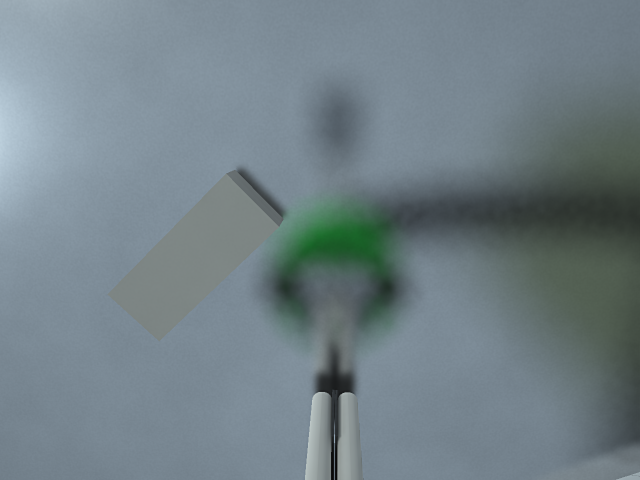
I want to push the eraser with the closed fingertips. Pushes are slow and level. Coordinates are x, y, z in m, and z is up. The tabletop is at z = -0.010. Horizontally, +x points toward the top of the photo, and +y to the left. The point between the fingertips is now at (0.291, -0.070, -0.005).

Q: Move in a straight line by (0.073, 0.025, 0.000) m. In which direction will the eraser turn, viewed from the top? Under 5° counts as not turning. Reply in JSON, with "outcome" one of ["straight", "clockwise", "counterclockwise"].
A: {"outcome": "counterclockwise"}
